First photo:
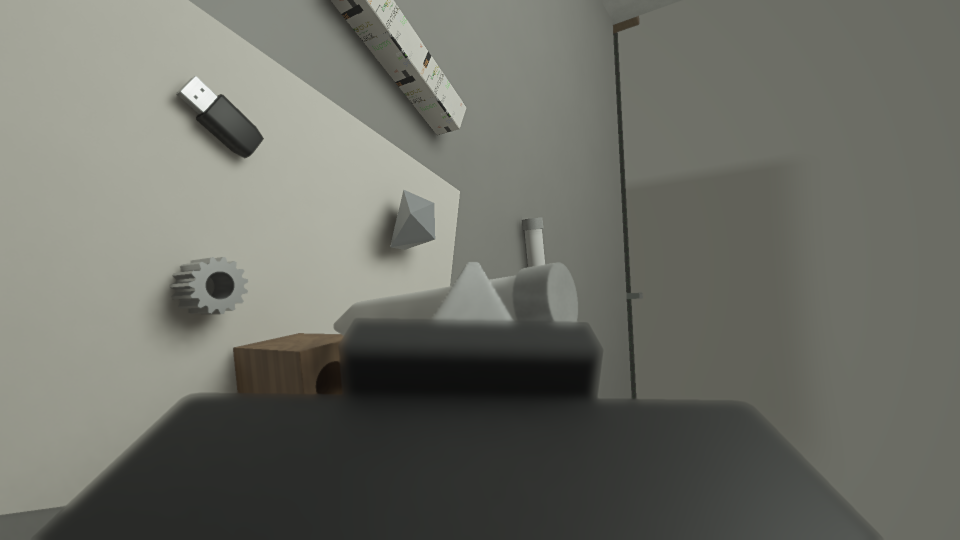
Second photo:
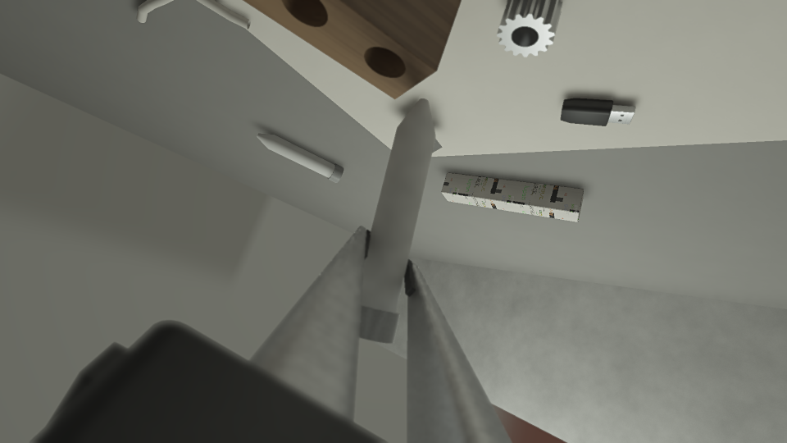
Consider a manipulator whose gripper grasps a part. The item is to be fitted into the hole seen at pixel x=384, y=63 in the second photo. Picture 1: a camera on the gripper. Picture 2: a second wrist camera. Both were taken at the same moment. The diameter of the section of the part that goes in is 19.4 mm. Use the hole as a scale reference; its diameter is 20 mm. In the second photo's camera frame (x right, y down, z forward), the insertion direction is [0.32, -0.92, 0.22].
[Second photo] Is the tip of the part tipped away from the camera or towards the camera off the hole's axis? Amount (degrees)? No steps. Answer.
1 degree towards
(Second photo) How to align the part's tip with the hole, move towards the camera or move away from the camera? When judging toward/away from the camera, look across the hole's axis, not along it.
Towards
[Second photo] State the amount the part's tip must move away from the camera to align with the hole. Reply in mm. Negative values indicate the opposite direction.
-11.8
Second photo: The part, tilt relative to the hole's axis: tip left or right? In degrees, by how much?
5 degrees left
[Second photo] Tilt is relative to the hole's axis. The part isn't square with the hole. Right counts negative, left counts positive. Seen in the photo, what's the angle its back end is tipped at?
-5°
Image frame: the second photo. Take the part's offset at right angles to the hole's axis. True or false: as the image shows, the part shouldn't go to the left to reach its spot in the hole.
False
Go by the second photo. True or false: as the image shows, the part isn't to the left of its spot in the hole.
True
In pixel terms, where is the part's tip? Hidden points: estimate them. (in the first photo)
(337, 326)
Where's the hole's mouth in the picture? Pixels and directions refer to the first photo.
(333, 382)
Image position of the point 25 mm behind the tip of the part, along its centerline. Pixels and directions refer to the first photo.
(374, 321)
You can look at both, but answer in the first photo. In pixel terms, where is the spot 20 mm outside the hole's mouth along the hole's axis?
(364, 386)
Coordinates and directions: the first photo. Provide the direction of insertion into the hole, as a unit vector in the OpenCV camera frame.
[-0.84, 0.06, 0.53]
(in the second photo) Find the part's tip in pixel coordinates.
(423, 101)
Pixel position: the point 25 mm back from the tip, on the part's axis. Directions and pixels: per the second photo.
(412, 147)
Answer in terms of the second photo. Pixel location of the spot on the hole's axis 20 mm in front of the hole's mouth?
(370, 100)
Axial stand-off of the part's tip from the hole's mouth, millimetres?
3.1 mm
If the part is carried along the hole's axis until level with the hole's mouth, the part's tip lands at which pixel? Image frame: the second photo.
(425, 95)
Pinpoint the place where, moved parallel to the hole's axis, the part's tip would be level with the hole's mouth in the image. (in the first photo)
(333, 326)
